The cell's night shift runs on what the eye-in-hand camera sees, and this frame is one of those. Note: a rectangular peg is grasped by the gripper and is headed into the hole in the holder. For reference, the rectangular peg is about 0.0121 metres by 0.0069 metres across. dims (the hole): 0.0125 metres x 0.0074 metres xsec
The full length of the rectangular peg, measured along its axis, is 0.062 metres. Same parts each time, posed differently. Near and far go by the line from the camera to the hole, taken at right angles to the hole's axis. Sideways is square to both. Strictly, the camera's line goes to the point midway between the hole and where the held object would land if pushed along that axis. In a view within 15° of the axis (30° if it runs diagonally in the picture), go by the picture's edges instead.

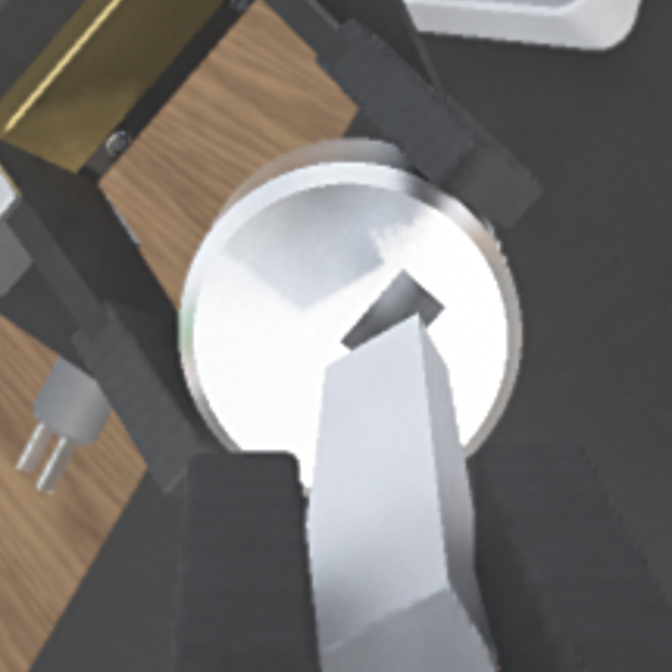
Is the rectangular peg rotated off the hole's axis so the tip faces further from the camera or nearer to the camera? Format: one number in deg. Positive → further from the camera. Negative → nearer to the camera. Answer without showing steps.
0
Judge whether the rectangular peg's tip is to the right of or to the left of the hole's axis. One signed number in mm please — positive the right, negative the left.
-0.9
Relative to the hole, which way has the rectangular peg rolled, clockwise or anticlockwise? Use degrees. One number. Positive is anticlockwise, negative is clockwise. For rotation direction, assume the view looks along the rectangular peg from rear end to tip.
-19

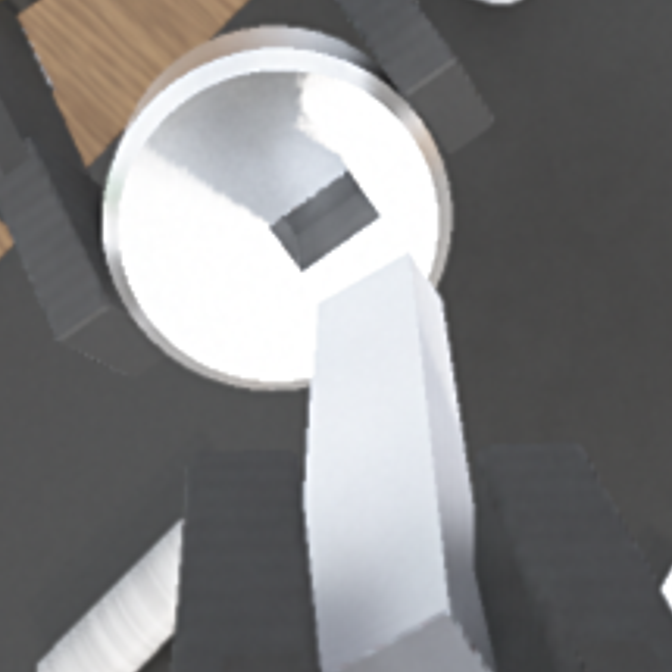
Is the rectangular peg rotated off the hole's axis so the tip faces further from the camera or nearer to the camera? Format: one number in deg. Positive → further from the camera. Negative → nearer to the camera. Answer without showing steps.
-3
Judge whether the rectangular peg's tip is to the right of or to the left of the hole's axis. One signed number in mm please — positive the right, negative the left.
3.7
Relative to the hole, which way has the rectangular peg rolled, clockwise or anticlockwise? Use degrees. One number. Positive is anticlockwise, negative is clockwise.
-4

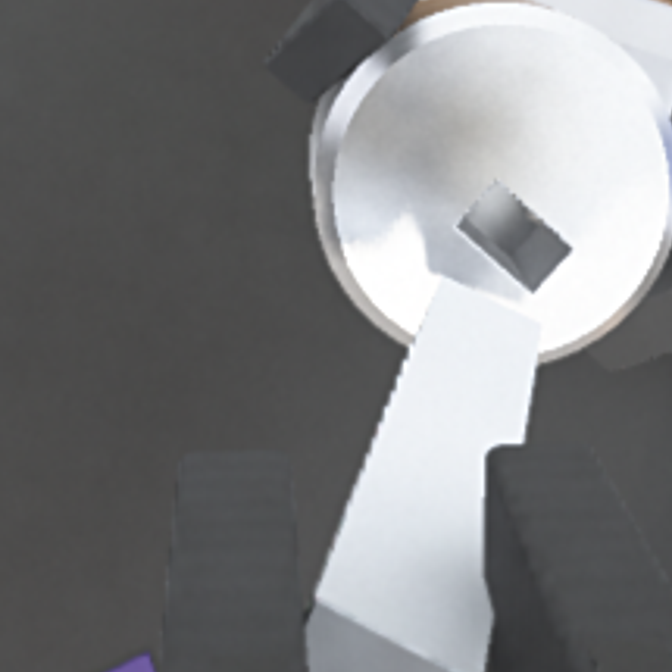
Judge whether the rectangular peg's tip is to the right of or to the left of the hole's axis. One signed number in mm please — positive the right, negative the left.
-8.3
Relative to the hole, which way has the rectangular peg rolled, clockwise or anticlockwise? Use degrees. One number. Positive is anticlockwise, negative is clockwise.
19

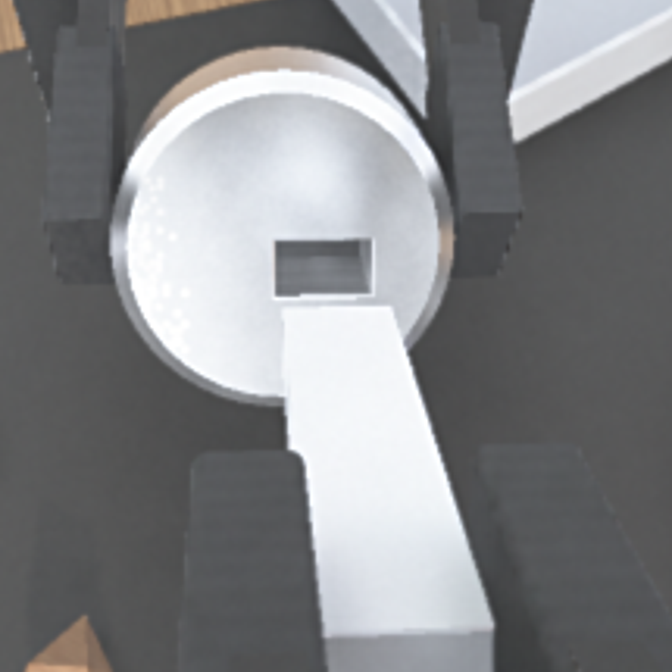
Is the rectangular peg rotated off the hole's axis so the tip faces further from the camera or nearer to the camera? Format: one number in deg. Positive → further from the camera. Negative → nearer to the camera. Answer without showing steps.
0
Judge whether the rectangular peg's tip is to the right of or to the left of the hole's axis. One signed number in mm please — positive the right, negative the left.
0.0
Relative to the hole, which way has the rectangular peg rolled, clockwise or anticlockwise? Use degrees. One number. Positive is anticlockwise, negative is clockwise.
0

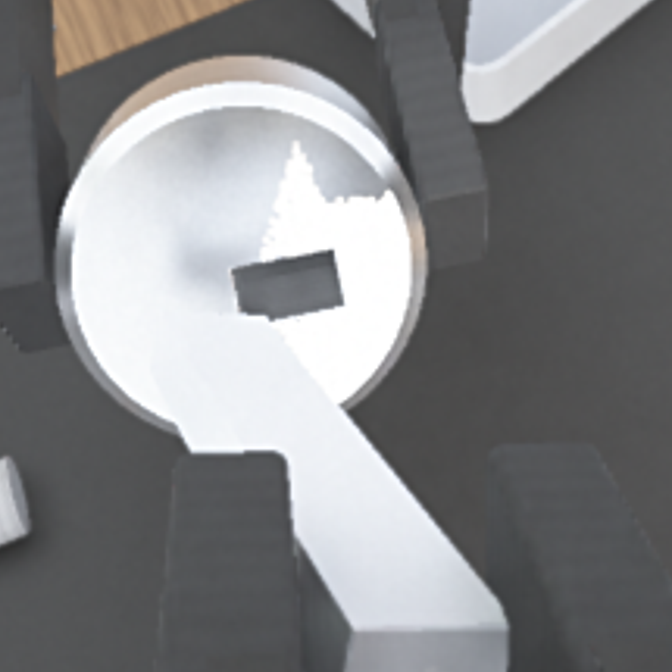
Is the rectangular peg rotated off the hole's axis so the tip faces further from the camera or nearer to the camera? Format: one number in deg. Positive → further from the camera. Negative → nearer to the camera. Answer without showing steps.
-1
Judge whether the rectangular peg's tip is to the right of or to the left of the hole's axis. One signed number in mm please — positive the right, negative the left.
-9.4
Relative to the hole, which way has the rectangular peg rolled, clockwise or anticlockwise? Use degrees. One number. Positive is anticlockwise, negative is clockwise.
-21

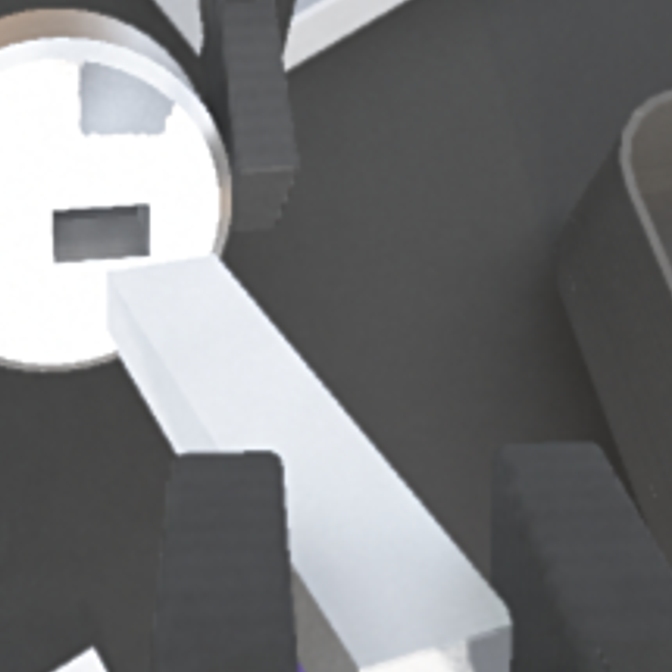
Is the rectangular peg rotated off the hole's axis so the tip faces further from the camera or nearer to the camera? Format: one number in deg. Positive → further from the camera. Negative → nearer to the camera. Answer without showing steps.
-7
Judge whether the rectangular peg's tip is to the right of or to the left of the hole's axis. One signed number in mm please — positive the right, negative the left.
4.7
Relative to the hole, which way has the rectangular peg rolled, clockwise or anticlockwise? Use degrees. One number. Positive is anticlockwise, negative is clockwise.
0

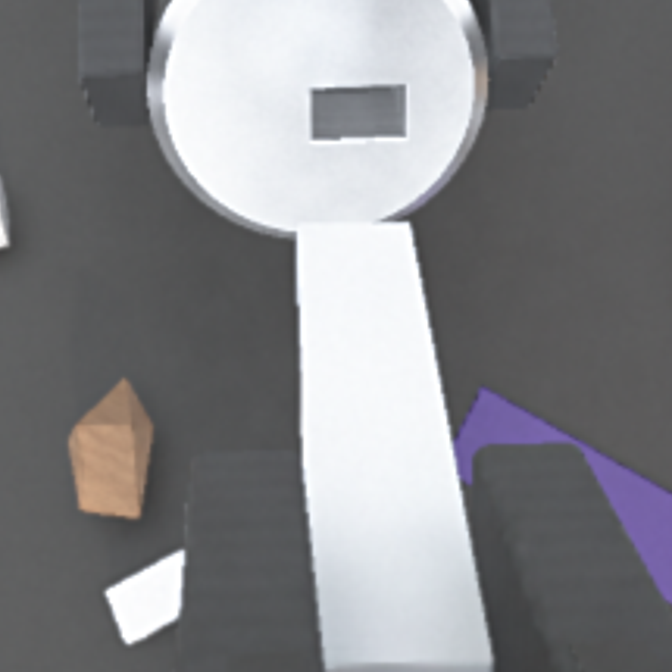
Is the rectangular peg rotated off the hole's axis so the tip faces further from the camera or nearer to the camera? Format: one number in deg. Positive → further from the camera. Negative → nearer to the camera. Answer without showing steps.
1
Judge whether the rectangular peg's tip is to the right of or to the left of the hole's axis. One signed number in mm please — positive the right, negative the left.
-4.0
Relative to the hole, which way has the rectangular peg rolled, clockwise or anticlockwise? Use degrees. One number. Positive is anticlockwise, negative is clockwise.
-2

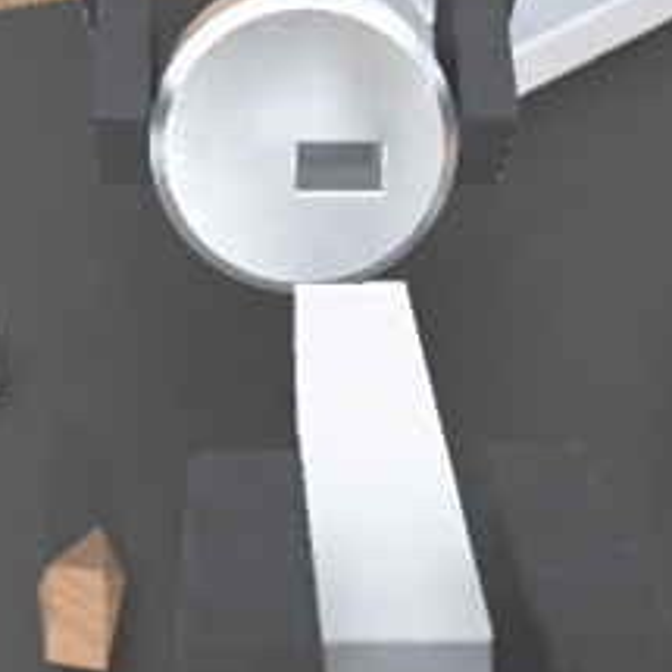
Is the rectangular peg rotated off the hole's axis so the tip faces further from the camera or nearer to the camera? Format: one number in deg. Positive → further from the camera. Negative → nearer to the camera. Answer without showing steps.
-2
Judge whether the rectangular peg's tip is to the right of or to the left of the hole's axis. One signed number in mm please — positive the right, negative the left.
-3.4
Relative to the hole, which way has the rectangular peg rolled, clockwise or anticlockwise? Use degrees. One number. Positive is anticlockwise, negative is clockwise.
1
